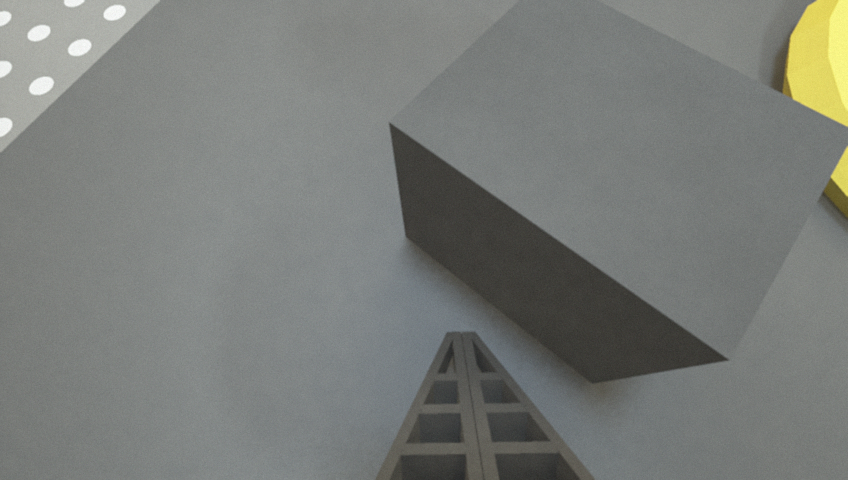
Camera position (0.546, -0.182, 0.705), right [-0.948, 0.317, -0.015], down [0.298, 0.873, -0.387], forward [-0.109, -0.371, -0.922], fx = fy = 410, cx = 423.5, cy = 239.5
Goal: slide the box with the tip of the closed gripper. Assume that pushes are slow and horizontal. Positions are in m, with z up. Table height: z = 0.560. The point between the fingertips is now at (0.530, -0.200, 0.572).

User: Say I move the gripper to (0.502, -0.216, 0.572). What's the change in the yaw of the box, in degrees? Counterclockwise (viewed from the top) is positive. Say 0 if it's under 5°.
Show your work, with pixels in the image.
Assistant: The push goes from (460, 339) to (522, 264).
In the image, it goes mostly up.
The center of mass is at (571, 197). Projected to the push's height, it's at (552, 227).
The push's line passes through the center of mass.
Pushing up, through the center of mass, slides it with almost no turn.
Answer: 0

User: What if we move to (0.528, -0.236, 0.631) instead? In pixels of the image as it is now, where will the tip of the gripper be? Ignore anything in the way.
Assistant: (430, 133)

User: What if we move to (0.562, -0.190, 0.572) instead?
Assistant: (374, 402)
